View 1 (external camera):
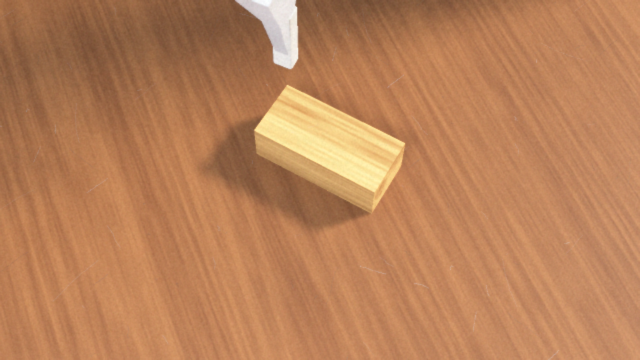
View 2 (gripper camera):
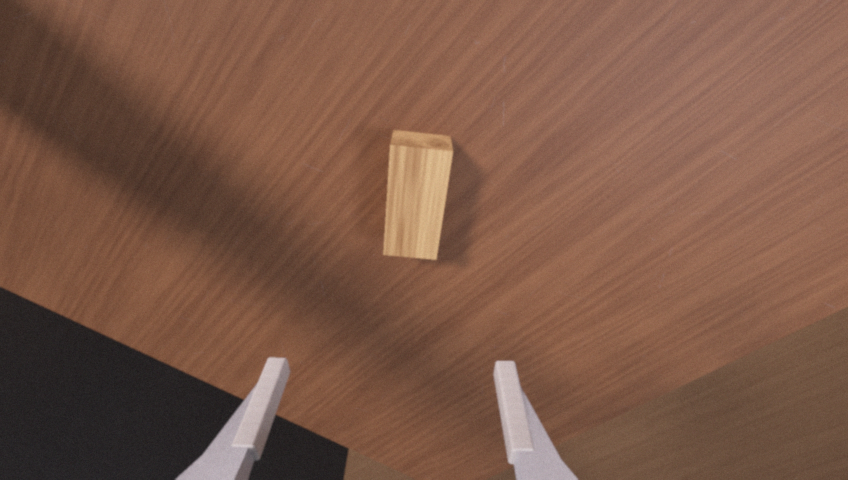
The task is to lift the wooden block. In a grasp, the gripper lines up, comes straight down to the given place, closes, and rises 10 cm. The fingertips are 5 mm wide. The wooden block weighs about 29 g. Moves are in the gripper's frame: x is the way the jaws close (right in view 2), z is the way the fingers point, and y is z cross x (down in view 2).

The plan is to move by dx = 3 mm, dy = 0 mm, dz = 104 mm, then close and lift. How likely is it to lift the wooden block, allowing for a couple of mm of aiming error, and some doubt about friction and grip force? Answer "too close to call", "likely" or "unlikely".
likely

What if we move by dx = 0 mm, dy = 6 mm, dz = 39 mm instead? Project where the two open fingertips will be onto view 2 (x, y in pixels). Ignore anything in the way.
(318, 299) and (479, 301)

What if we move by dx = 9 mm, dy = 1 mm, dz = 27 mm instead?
(332, 310) and (507, 312)

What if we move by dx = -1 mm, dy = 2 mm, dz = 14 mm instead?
(298, 337) and (485, 340)

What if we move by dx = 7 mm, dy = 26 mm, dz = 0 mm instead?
(320, 410) and (505, 412)

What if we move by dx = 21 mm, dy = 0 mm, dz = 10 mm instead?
(357, 342) and (550, 345)

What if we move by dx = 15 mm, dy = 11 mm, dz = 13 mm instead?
(343, 355) and (524, 358)

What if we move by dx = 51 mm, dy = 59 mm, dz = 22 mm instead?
(434, 411) and (582, 413)
